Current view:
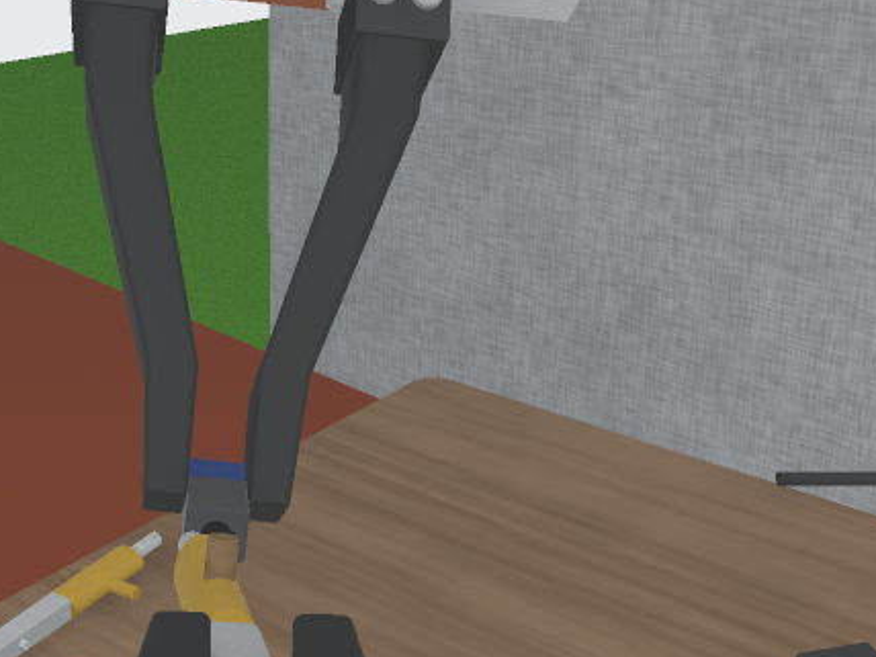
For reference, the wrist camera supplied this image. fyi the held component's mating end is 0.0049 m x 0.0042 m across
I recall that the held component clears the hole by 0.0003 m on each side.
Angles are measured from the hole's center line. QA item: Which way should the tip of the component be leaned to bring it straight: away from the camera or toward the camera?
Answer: The tip should be leaned 4° toward the camera.

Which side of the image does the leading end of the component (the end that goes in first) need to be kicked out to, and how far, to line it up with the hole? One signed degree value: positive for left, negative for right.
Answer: -6°

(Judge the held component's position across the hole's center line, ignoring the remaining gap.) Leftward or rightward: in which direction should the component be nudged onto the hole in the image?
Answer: Rightward

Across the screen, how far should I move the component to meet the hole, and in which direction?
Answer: 4 mm to the right
